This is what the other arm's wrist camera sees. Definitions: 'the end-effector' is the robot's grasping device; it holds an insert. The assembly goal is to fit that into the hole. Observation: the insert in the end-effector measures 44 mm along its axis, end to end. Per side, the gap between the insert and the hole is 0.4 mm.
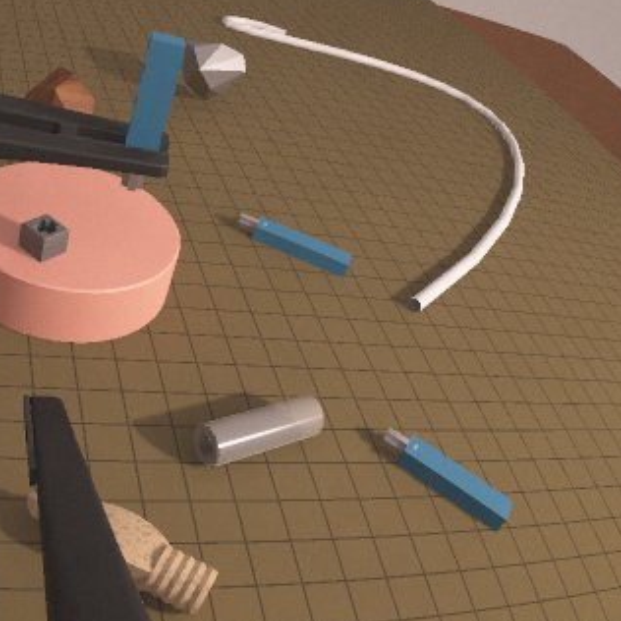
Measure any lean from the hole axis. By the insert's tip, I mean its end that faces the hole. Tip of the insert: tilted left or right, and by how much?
Left by 2°
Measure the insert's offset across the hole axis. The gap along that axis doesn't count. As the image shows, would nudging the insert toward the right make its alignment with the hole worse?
Yes
